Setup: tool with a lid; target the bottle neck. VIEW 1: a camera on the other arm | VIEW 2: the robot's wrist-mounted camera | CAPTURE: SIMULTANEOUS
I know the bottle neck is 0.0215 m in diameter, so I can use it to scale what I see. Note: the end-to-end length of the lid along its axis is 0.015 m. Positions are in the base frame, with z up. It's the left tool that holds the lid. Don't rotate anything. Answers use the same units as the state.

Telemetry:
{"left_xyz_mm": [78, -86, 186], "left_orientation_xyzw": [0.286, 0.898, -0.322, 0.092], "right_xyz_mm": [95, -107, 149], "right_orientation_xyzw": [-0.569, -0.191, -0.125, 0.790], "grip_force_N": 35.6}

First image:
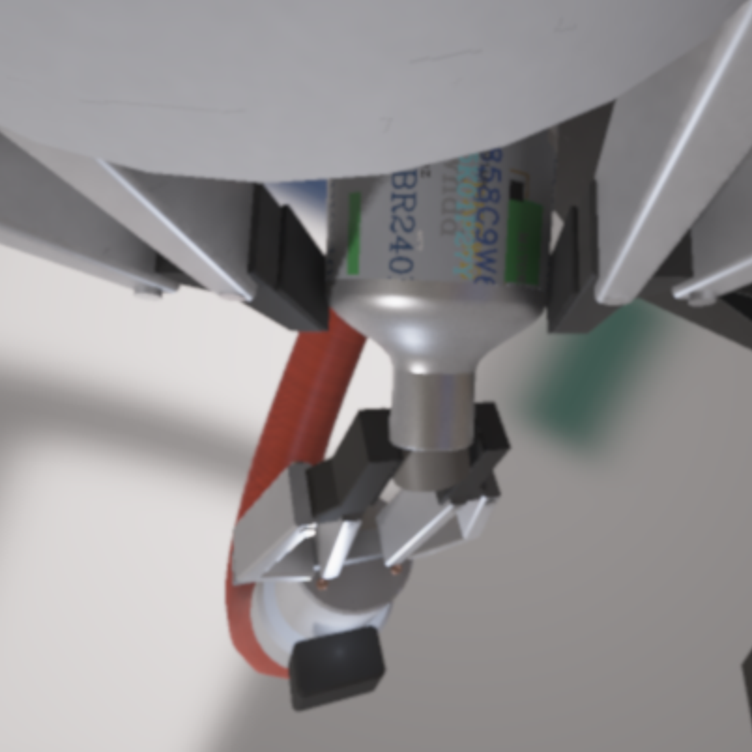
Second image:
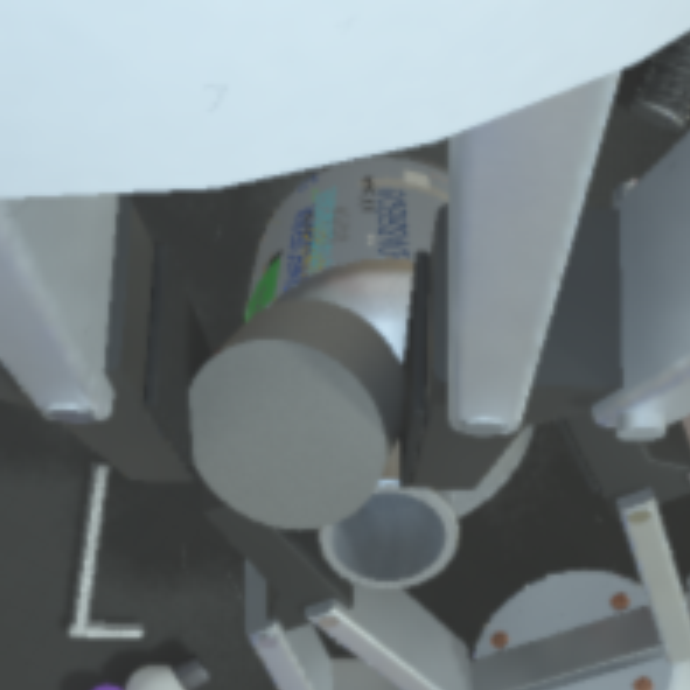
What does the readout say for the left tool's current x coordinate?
78
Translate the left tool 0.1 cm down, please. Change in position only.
[0, 0, -1]
